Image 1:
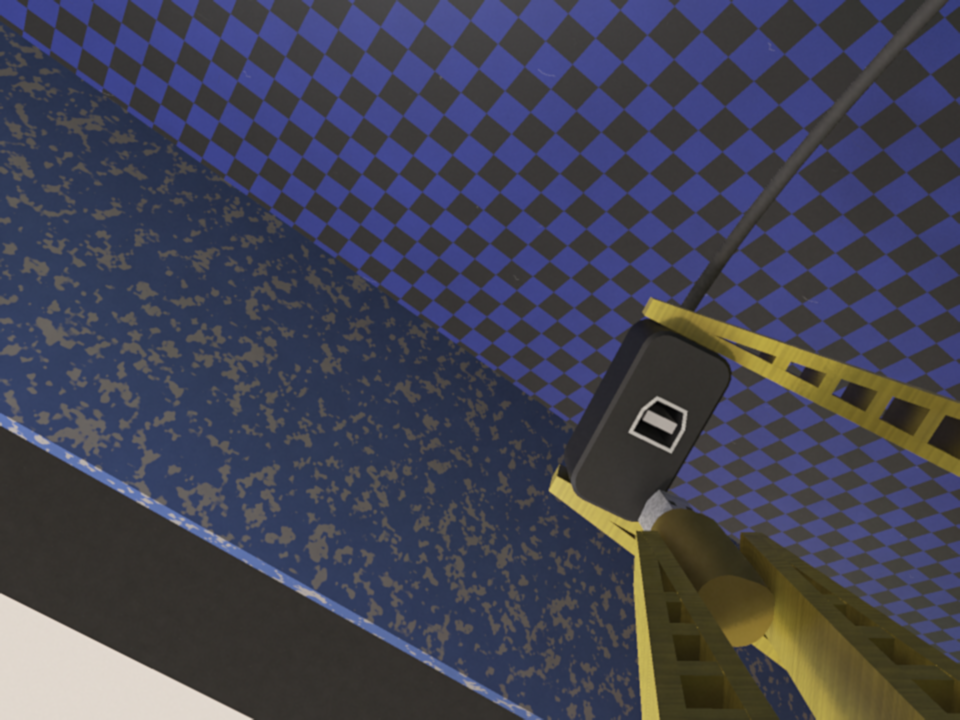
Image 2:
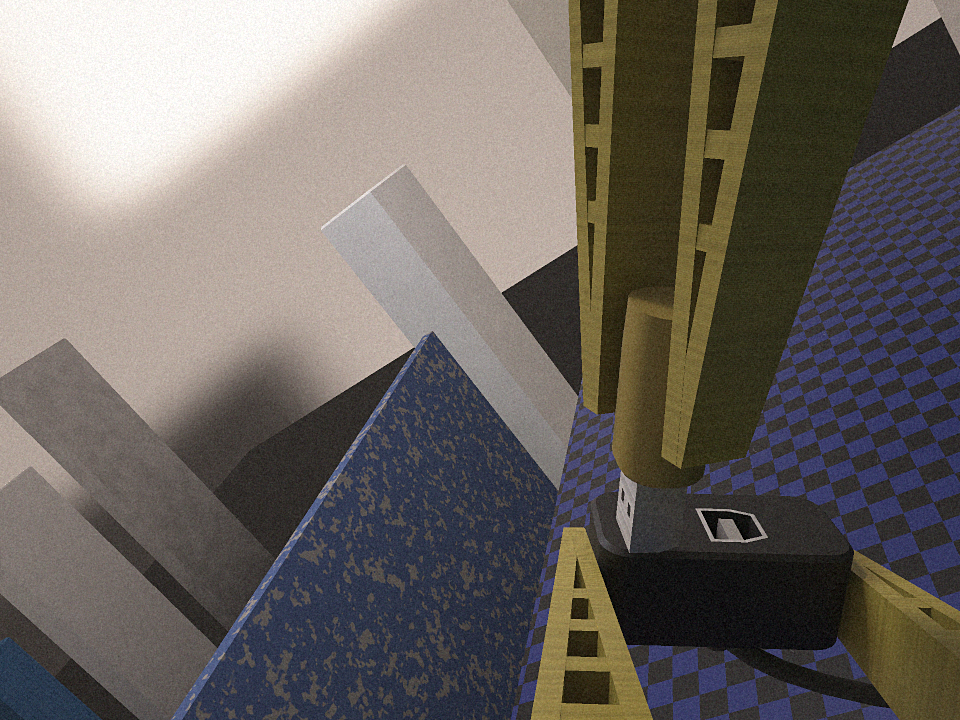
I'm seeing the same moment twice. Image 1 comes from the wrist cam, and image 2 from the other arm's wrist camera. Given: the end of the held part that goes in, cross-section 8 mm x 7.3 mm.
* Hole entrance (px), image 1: [661, 423]
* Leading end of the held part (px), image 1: [663, 510]
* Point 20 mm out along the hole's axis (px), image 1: [687, 457]
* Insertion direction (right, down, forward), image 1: [0.01, -0.21, 0.98]
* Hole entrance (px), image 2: [731, 525]
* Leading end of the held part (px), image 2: [647, 535]
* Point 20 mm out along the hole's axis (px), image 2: [748, 404]
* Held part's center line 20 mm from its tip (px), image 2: [663, 410]
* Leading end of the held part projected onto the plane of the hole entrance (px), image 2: [645, 552]
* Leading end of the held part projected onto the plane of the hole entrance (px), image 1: [660, 504]
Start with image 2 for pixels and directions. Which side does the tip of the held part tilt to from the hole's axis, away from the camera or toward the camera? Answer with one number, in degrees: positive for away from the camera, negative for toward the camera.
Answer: 4
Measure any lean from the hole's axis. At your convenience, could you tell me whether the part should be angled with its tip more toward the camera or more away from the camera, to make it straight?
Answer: Toward
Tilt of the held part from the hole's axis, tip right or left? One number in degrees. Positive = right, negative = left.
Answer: -1
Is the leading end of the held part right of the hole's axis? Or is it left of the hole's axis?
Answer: Left
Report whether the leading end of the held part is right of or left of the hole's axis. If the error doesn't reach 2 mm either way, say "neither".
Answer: Left
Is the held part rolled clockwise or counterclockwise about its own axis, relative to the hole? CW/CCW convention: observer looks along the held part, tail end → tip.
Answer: Counterclockwise
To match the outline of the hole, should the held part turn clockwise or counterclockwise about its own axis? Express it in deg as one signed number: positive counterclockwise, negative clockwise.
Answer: -5
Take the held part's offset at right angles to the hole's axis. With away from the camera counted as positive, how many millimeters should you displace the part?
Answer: 12.0 mm
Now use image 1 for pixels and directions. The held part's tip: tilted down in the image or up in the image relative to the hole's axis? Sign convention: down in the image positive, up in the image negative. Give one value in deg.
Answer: -2
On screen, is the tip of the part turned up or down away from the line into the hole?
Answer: up
